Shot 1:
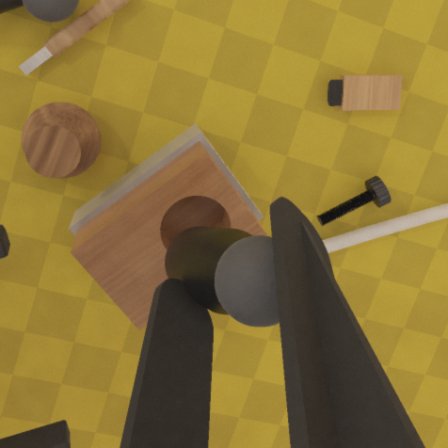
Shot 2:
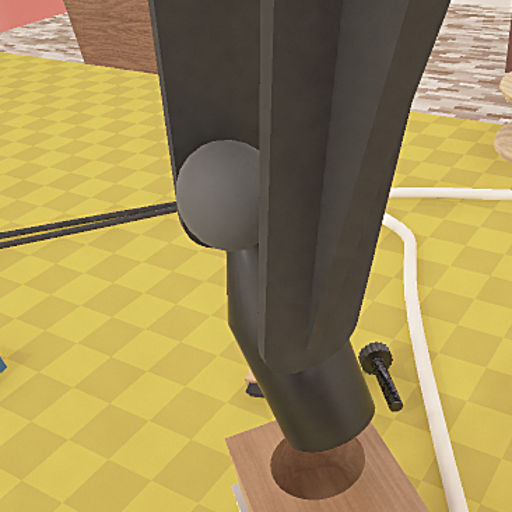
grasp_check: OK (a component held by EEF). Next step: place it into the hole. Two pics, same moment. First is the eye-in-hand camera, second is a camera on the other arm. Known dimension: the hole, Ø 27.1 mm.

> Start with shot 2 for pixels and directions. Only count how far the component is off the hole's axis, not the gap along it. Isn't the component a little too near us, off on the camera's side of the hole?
Yes
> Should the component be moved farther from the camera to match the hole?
Yes
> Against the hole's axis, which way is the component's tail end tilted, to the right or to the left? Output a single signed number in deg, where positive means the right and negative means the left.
-14
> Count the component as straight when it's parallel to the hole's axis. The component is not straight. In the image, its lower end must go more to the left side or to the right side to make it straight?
left
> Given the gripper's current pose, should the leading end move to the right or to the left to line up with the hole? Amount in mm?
left, 4.9 mm
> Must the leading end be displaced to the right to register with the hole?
no
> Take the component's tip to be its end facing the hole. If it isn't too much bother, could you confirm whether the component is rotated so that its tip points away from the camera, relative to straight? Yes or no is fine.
No
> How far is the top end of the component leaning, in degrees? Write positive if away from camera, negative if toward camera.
+15°
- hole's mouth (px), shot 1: [196, 229]
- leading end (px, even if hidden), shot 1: [199, 261]
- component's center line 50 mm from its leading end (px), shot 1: [245, 276]
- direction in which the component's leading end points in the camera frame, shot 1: [-0.30, 0.09, 0.95]
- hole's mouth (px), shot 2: [317, 460]
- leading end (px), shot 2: [330, 421]
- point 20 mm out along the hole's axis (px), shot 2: [310, 412]
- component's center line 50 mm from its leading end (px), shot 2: [252, 244]
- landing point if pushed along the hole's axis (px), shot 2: [335, 463]
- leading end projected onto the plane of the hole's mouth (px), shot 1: [194, 243]
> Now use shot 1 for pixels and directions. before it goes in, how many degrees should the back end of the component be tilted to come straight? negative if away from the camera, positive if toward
-16°
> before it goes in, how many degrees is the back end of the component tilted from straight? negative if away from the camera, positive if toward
+16°
